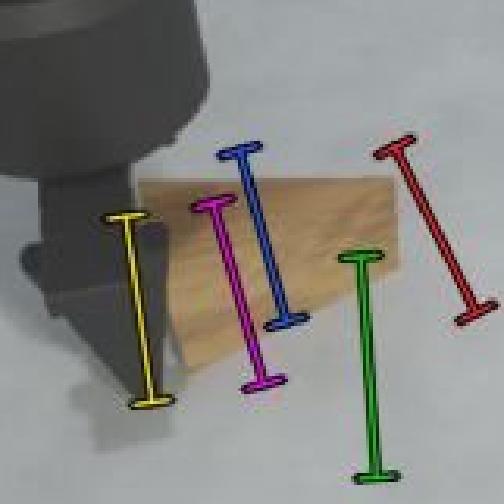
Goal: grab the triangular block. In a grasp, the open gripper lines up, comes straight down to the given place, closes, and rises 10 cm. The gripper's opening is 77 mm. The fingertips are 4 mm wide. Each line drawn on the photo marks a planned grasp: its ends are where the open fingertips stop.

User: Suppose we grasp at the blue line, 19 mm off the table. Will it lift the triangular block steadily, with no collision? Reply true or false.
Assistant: true
